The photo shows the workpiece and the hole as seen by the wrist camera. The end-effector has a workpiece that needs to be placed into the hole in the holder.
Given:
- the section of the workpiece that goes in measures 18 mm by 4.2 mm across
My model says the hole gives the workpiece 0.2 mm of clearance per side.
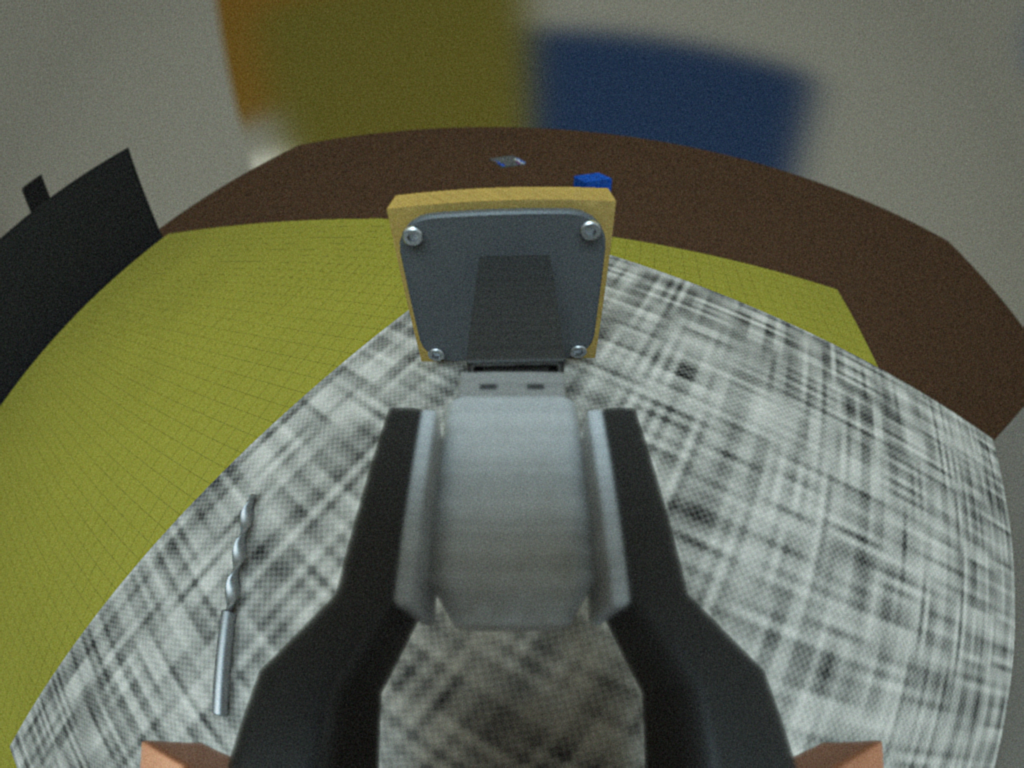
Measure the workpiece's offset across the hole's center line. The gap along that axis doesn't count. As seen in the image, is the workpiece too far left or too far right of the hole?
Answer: Too far left
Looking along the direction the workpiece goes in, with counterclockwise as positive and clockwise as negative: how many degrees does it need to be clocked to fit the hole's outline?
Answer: 1.6°
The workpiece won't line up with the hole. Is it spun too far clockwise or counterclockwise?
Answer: It's spun 1.6° too far clockwise.
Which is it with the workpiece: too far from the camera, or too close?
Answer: Too close to the camera, 10.9 mm.
